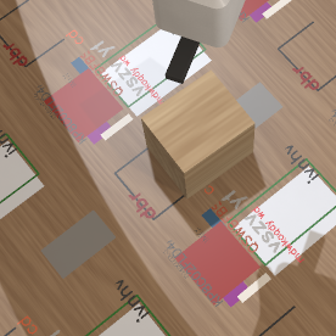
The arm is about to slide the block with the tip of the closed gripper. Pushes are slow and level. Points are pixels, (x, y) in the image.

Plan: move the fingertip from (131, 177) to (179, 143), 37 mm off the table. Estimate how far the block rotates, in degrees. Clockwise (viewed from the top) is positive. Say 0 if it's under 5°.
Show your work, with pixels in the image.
In the image, it goes mostly right.
The center of mass is at (199, 135). Projected to the push's height, it's at (198, 130).
The push's line passes through the center of mass.
Pushing right, through the center of mass, slides it with almost no turn.
Answer: 0
